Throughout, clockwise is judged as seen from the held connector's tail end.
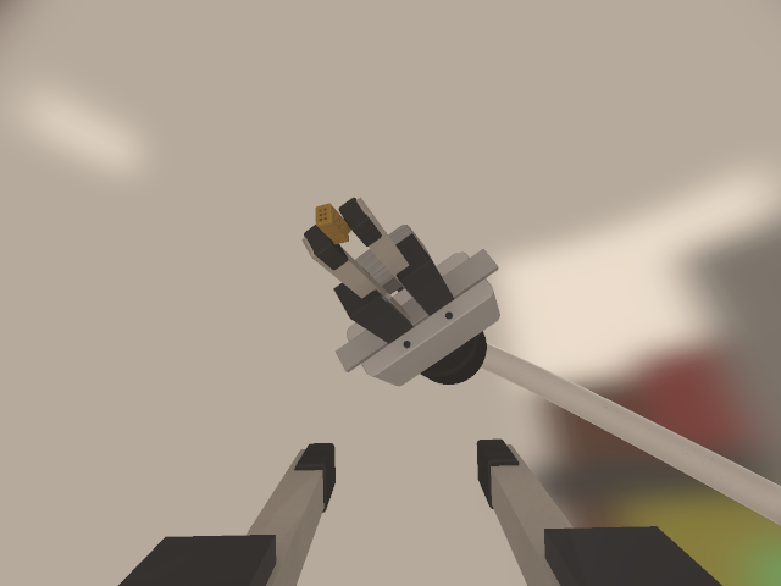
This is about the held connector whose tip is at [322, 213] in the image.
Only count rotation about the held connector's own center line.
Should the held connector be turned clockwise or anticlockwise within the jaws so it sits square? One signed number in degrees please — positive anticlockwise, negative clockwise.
-26
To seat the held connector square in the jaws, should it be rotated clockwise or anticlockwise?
clockwise
